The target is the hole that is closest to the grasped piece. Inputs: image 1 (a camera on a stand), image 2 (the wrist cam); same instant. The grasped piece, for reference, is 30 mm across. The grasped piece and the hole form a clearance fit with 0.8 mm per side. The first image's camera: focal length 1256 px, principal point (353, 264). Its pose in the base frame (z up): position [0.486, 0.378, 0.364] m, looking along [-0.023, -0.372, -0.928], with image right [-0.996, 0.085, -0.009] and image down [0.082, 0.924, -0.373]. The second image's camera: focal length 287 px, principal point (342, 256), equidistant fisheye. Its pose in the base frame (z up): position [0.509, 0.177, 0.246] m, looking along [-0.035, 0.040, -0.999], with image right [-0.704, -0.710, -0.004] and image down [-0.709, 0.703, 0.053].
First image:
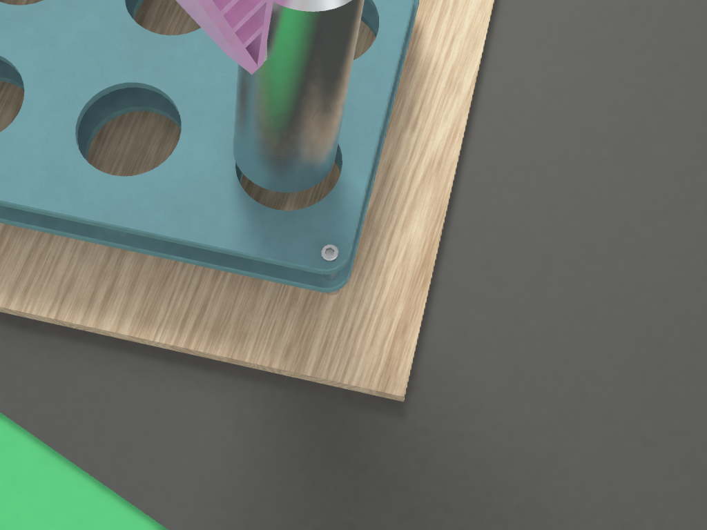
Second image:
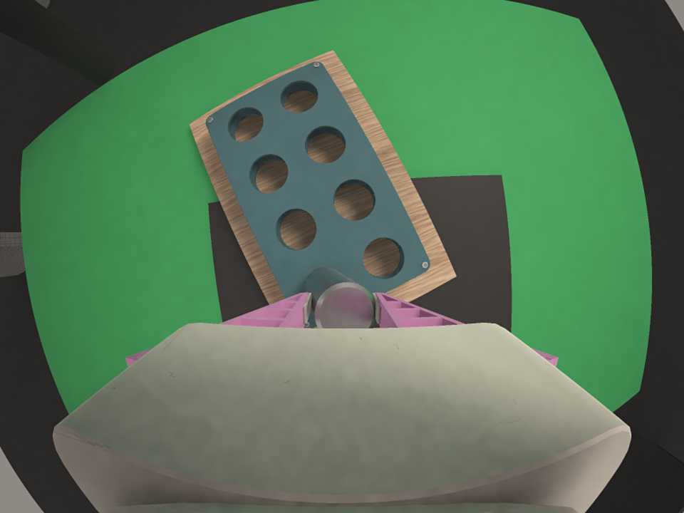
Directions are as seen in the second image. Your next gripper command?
Swing the grasped piece's back end 11° left, pivoting on its tip. Shift the grasped piece 1.4 mm down in the image. Then slide it straight in.
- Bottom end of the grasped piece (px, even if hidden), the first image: (284, 153)
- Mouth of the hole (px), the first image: (288, 161)
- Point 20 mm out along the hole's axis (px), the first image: (284, 129)
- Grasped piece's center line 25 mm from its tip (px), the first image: (290, 100)
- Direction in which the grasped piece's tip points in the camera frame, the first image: [-0.12, 0.50, 0.86]
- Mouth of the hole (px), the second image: (325, 287)
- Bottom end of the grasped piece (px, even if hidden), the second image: (324, 286)
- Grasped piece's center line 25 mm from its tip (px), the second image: (329, 293)
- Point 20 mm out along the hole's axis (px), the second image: (323, 292)
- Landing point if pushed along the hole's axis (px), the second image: (325, 286)
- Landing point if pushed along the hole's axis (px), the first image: (284, 159)
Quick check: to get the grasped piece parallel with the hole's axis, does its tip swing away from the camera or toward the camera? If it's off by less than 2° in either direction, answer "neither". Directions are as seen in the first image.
Away
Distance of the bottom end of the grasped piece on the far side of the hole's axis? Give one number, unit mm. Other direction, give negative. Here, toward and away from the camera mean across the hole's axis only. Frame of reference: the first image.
0.9
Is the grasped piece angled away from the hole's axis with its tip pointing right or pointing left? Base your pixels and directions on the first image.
Left
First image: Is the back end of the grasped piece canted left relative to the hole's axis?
No
